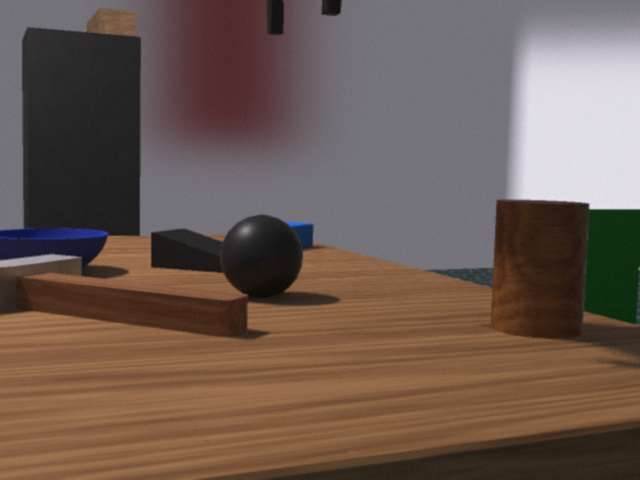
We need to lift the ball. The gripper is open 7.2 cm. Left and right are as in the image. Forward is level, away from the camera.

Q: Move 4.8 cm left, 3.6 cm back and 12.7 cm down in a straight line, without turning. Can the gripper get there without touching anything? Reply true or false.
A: true
